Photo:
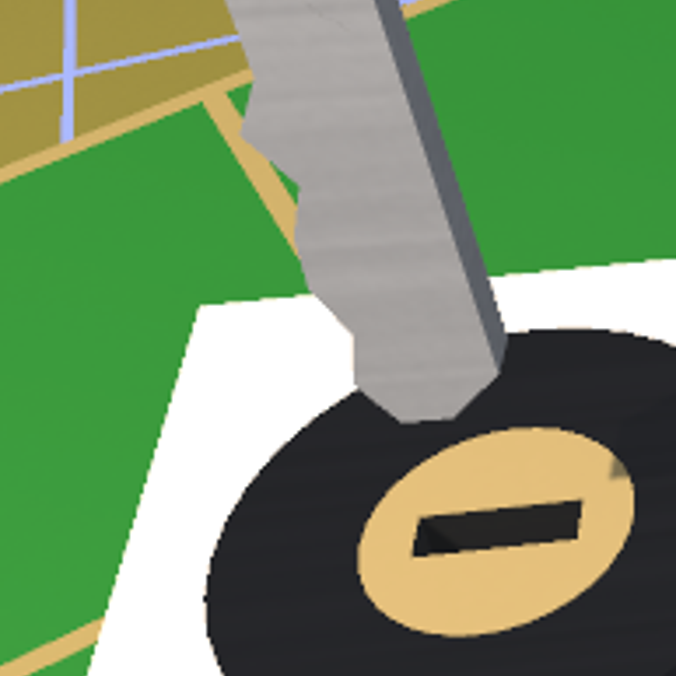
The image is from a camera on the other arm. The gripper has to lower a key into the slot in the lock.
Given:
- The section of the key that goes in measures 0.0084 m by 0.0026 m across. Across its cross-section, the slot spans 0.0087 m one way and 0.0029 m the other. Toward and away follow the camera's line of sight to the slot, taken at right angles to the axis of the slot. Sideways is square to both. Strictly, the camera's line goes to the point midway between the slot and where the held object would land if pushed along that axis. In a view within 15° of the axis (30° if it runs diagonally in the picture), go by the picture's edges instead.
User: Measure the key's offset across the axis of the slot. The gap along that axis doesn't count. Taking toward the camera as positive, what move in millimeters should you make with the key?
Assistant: -2.2 mm
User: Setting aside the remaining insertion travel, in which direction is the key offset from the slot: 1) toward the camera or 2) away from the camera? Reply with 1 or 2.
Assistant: 1
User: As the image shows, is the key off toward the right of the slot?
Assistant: No
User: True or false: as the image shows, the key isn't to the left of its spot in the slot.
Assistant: False
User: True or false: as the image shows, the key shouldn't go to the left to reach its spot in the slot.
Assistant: True
